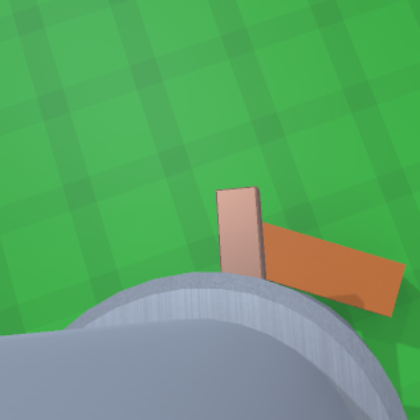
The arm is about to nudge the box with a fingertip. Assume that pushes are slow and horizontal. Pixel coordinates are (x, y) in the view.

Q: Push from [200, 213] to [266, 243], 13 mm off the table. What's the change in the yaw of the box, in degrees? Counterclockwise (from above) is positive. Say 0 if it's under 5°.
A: 0
